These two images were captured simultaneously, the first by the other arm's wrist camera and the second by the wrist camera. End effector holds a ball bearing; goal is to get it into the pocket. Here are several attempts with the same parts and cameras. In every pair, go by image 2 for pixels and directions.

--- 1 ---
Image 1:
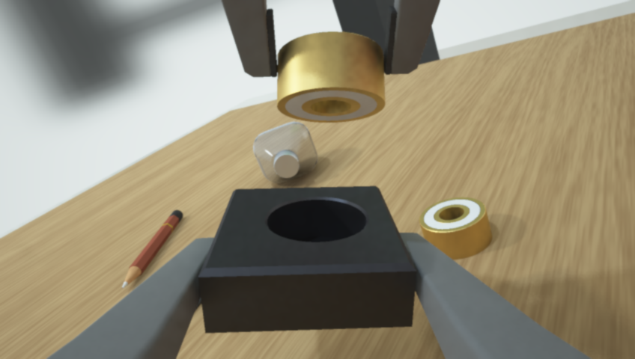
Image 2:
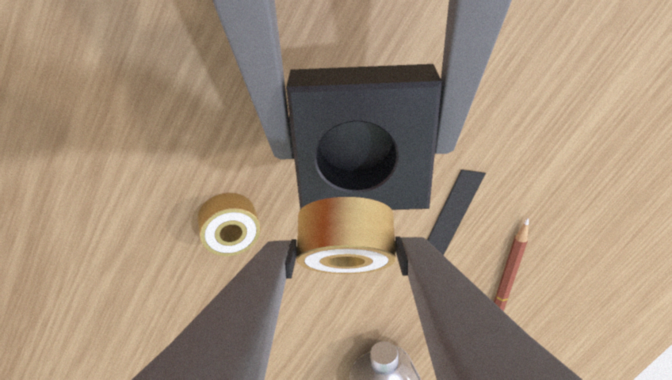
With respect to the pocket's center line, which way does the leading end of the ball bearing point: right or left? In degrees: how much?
1° right
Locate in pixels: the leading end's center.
(345, 216)

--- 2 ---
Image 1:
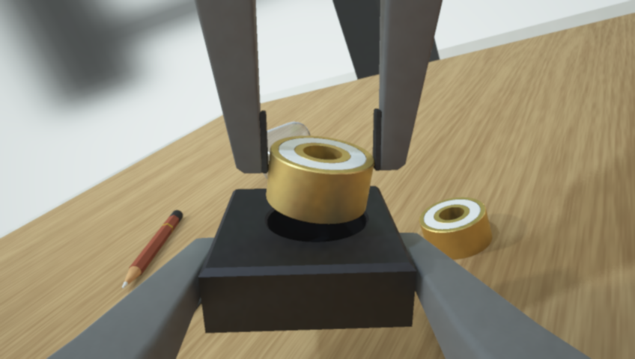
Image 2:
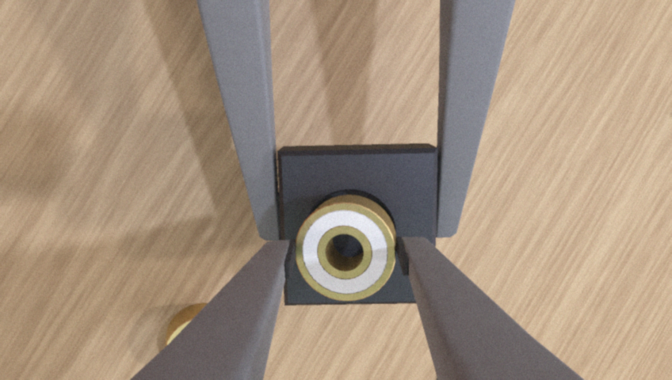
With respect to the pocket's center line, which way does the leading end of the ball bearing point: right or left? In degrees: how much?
7° right
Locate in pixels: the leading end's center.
(350, 240)

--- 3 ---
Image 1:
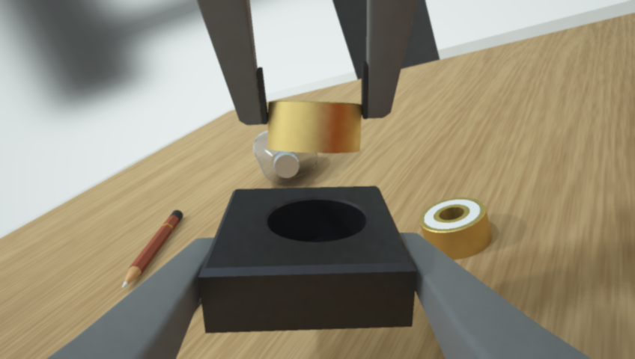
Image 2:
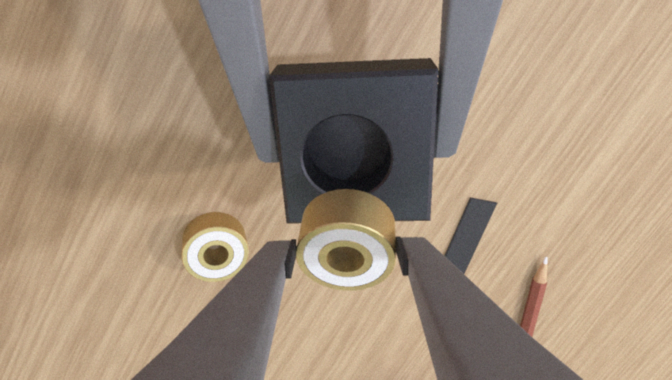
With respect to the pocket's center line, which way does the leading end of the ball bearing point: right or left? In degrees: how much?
2° right
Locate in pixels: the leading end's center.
(348, 225)

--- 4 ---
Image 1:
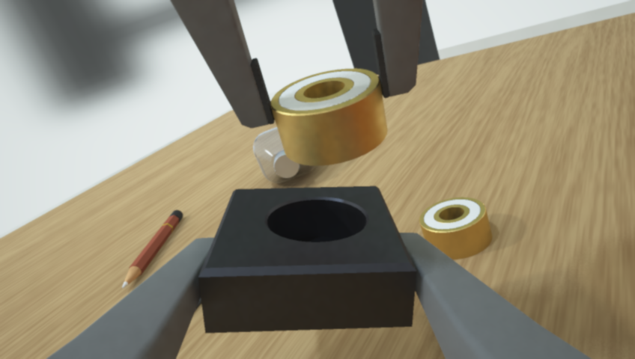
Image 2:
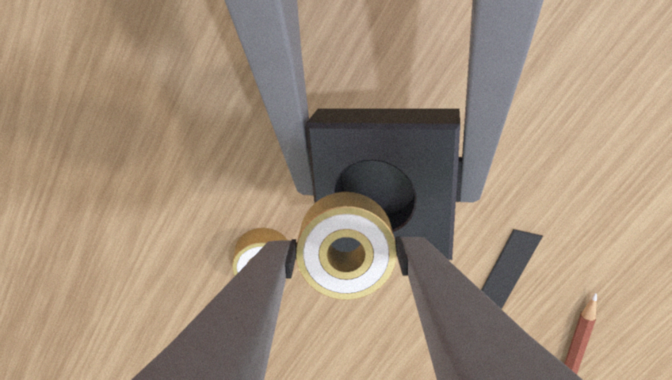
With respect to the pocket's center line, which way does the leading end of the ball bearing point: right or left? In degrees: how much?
8° left
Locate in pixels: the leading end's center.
(345, 235)

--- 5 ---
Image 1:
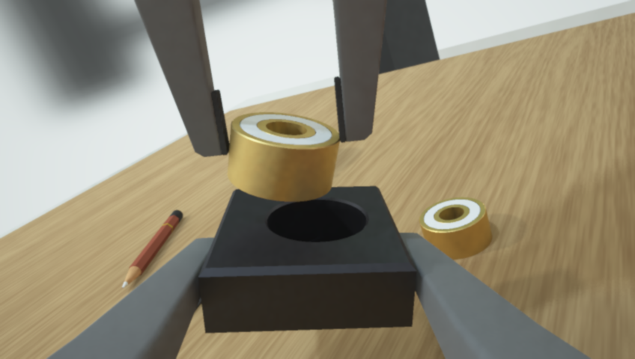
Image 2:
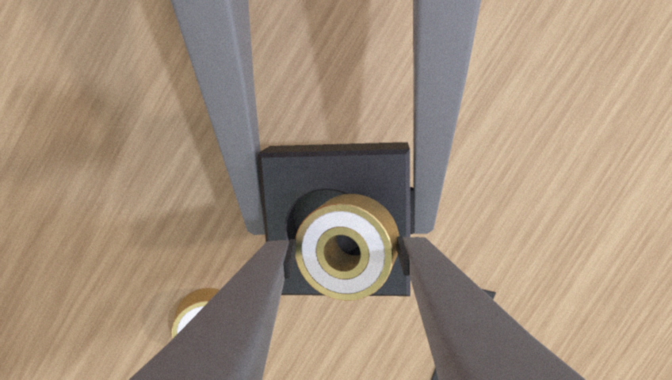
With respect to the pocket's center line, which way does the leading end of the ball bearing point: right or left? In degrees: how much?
10° right
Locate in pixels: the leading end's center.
(353, 238)

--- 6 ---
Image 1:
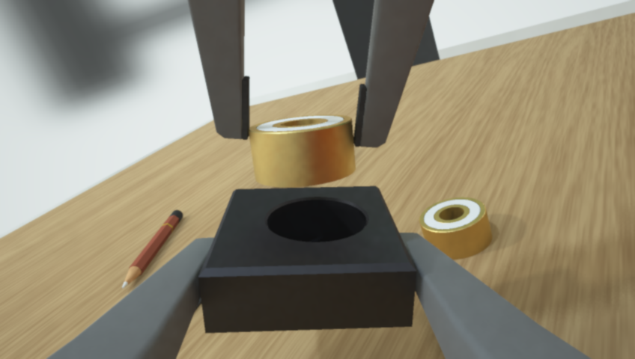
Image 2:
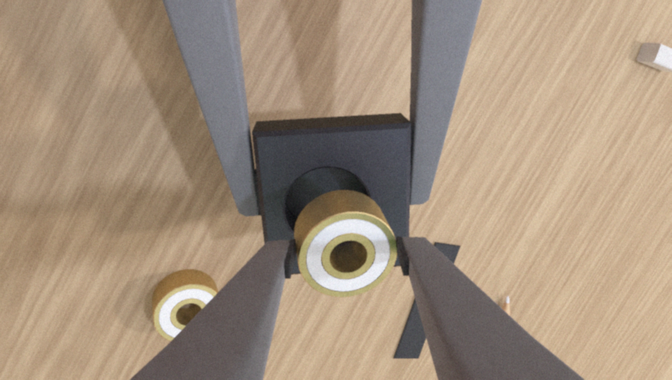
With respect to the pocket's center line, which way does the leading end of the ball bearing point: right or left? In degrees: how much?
4° left
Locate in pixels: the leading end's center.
(340, 231)
